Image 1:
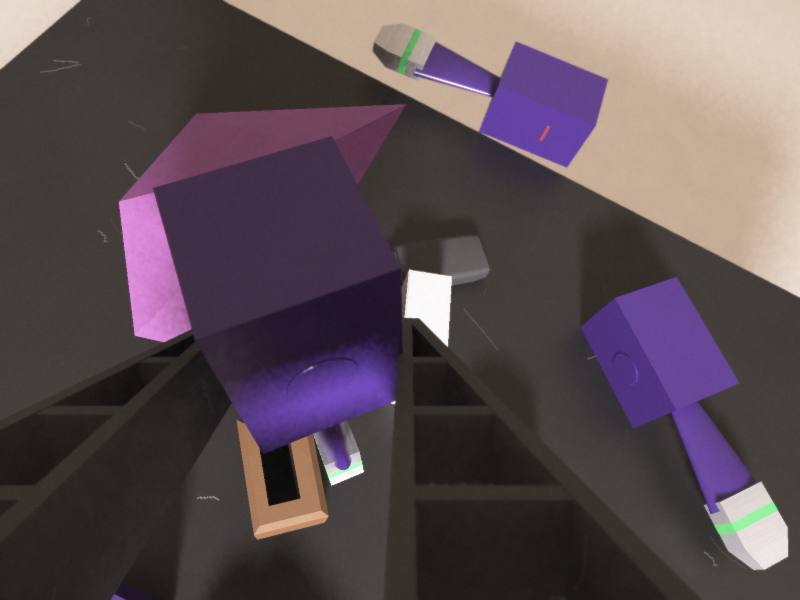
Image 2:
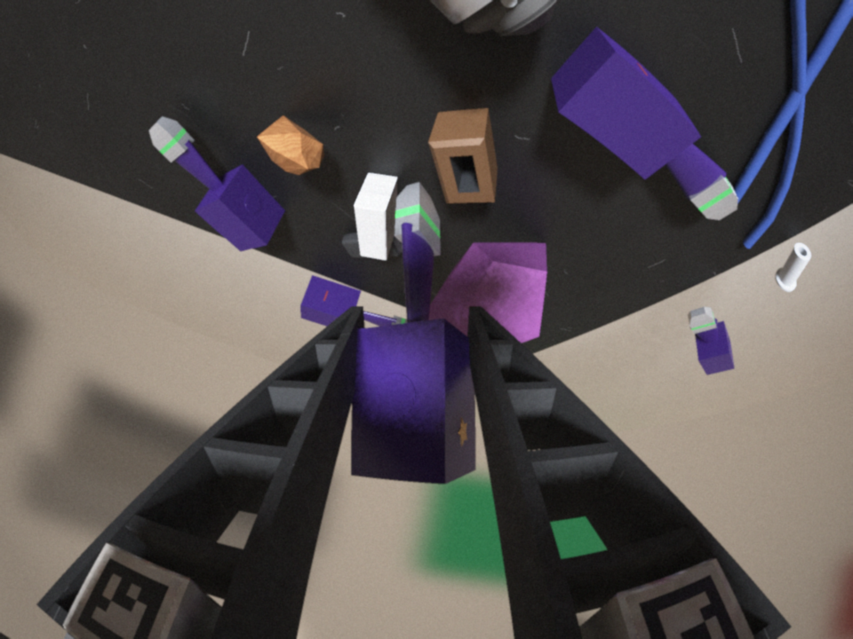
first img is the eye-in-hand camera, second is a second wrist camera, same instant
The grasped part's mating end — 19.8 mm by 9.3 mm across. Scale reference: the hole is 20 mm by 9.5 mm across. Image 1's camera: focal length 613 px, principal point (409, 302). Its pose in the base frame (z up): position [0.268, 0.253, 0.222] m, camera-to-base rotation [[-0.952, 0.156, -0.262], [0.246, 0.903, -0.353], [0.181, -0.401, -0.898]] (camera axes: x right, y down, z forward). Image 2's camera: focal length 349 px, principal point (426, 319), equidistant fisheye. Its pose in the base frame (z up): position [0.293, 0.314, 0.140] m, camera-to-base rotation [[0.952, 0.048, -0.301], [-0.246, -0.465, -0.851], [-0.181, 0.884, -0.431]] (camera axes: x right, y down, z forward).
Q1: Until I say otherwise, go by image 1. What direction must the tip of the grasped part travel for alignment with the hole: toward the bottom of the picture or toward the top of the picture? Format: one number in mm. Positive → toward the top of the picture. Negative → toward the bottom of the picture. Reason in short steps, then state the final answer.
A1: Tip at (338, 456), hole at (279, 469)
Gap along the axis ≈ 11.7 mm
Pushed straight in, it lands at (335, 463)
Its miss has a component of 7.6 px toward the top of the picture
Scale that way ≈ 3.33 px/mm
Offset = 7.6 / 3.33 = 2.3 mm
Answer: -2.3
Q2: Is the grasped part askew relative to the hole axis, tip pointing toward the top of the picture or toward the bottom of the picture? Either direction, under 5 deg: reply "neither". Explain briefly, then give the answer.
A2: Tip at (338, 456)
50 mm back along its center line: (316, 382)
If it were straight, that would be at (356, 416)
The difference has a component of 33.8 px toward the top of the picture
At about 4.4 px/mm, that's 33.8 / 4.4 = 7.7 mm
Its rear end leans asin(7.7 / 50) = 9° that way, so its tip points toward the bottom of the picture
Answer: Down
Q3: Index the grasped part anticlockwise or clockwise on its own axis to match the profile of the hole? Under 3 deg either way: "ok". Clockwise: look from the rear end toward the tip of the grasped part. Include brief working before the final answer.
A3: Across its tip, its midline runs from (329, 460) to (347, 452)
Matched to the hole, that would run from (329, 458) to (347, 454)
So it's rolled about 8° anticlockwise
Answer: Clockwise
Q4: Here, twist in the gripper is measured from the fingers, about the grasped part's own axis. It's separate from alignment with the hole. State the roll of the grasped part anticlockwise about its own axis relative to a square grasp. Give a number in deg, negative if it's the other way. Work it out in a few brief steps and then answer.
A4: Across its tip, its midline runs from (329, 460) to (347, 452)
Square in the fingers, that would run from (329, 456) to (347, 456)
So it's rolled about 23° anticlockwise
Answer: +23
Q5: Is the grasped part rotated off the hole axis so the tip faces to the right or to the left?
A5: Right
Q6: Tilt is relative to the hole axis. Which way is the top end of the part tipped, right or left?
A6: It's tipped left.
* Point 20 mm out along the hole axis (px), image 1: (278, 457)
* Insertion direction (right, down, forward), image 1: [-0.18, 0.40, 0.90]
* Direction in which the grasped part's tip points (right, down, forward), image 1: [0.00, 0.54, 0.84]
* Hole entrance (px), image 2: (465, 174)
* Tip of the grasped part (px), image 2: (419, 191)
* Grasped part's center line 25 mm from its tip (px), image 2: (418, 245)
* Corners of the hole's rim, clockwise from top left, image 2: (449, 156), (472, 155), (479, 192), (458, 192)
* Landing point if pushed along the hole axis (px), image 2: (424, 173)
